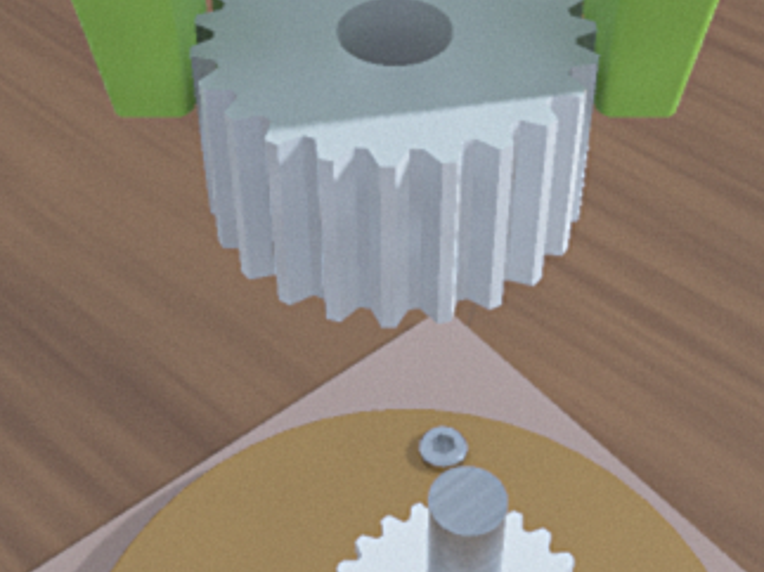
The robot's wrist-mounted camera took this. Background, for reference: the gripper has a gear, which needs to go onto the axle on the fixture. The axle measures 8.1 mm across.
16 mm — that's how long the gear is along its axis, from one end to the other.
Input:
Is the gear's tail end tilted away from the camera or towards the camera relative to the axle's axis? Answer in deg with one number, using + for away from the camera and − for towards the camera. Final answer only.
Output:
0
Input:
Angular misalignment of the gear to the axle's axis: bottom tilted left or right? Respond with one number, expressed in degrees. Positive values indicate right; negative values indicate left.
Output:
0
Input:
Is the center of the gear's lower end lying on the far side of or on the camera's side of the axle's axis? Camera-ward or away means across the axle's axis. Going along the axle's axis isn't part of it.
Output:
far side
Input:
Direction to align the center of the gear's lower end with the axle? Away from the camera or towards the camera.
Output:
towards
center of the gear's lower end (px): (394, 186)
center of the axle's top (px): (468, 500)
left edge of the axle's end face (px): (428, 498)
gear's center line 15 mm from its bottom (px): (394, 43)
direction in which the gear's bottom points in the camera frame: [0.00, 0.77, 0.64]
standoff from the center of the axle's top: 40.3 mm
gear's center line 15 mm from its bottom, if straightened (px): (394, 43)
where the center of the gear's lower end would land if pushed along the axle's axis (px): (394, 468)
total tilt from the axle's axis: 0°
